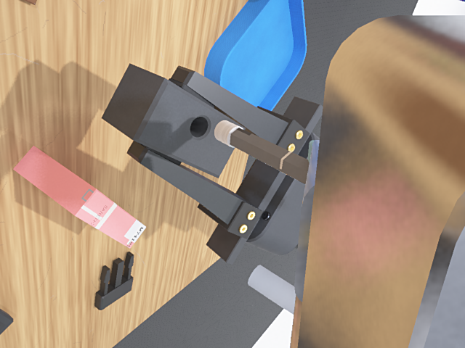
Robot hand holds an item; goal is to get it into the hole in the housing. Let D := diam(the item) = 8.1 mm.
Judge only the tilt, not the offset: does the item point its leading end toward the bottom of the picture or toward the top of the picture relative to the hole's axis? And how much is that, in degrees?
0.0°
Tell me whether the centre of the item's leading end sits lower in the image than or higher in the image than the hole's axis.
higher
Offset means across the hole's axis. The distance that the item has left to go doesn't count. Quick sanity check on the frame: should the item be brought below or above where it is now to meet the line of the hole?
Below
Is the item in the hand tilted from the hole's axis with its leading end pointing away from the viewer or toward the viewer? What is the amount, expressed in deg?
0.0°
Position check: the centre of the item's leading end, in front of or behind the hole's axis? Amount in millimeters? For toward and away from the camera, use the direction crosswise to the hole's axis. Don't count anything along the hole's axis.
2 mm in front
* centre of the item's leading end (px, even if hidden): [221, 129]
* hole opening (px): [200, 127]
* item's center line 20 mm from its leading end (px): [255, 146]
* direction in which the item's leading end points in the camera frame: [-0.61, -0.37, 0.70]
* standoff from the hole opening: 14 mm
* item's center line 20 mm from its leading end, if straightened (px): [255, 146]
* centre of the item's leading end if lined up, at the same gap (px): [220, 138]
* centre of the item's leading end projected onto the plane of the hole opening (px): [201, 119]
